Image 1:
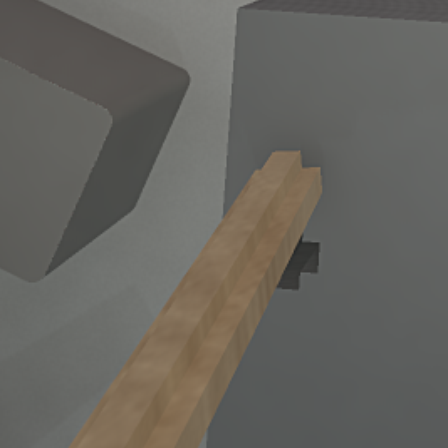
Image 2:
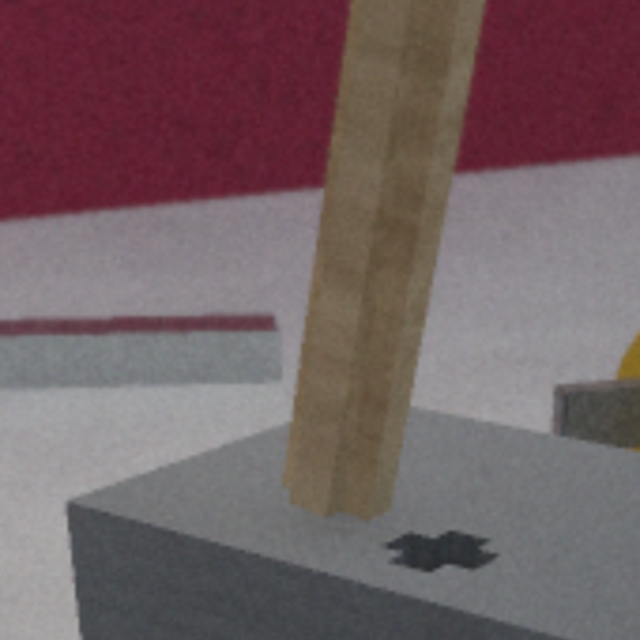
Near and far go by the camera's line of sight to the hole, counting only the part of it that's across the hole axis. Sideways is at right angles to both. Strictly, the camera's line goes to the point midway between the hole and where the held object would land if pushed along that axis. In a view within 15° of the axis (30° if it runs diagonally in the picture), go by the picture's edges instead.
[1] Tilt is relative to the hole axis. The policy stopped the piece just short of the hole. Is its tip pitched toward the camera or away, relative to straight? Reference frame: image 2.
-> Its tip is pitched away from the camera.

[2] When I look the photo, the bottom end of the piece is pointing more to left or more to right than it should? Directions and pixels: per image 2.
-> left

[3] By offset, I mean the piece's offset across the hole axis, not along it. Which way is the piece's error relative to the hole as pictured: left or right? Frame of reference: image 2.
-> Left

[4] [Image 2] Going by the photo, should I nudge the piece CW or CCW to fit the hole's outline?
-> Nudge it 5° CW.

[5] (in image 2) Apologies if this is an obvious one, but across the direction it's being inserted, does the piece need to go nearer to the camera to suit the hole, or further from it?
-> nearer

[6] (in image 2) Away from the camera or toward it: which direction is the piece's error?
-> Away from the camera.

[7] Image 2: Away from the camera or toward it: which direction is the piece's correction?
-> Toward the camera.
